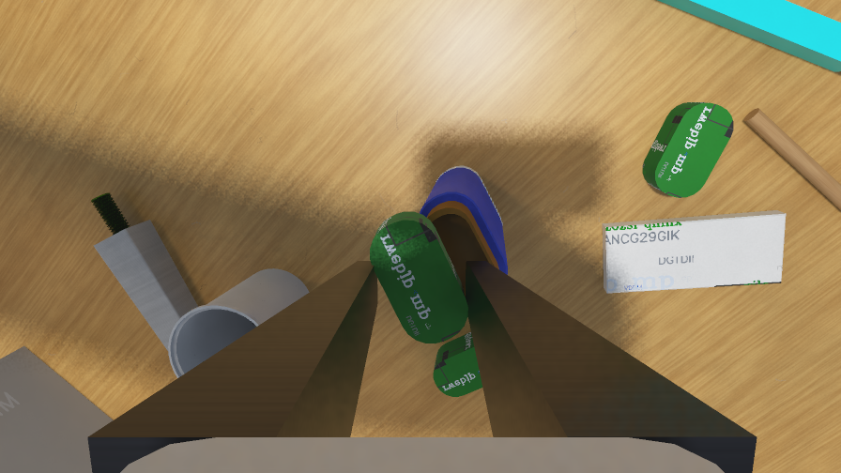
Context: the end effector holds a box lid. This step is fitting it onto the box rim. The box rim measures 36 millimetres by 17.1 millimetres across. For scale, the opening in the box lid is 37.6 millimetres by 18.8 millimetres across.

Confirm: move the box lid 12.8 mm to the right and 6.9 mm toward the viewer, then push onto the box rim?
No. Tilt the box lid's back end 5° to the left and 6° away from the viewer, pivoting on its leading end. Roll it 3° anticlockwise, as seen from its back end. Then make that move, and guide it straight on.
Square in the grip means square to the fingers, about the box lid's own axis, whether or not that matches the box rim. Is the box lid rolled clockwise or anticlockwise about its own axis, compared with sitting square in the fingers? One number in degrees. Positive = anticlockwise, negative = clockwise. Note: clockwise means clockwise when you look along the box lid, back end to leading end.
25
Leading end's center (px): (419,267)
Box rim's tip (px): (461,257)
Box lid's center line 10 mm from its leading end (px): (419,275)
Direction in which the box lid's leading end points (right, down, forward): [0.00, -0.19, 0.98]
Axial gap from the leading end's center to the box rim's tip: 1.8 mm
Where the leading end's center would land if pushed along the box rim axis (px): (420,266)
